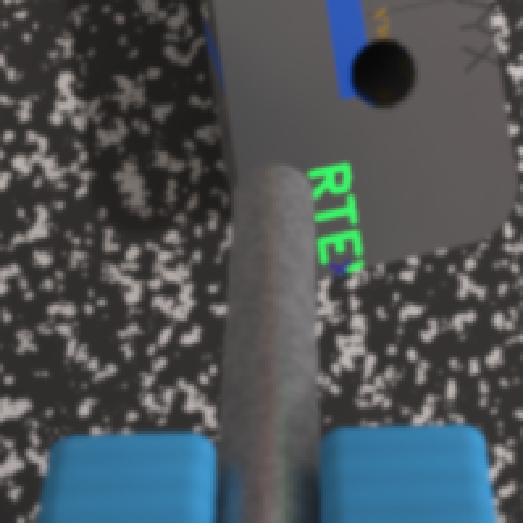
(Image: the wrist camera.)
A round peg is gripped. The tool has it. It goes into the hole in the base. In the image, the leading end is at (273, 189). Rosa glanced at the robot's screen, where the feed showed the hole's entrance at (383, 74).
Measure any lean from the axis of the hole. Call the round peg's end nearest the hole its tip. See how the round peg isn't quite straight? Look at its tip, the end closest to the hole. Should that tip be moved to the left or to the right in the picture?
Left
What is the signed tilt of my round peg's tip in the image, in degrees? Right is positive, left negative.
8°
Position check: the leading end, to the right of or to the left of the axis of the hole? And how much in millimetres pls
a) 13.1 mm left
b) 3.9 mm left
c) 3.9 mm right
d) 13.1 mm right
a
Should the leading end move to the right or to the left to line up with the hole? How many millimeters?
right, 13.1 mm
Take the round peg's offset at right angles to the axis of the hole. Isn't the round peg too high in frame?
No
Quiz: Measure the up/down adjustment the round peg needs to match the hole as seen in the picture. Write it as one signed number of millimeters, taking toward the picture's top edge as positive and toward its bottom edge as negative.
+1.9 mm
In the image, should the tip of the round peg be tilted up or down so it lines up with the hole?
down
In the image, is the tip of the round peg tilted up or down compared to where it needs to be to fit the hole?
up
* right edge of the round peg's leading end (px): (304, 190)
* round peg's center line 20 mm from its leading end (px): (269, 465)
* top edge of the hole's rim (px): (383, 40)
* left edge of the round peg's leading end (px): (243, 187)
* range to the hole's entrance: 12.3 cm
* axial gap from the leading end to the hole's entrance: 22.0 mm
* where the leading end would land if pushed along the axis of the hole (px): (238, 103)
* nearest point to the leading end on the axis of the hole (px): (451, 151)
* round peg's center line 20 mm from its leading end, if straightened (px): (325, 312)
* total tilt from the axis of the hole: 27°
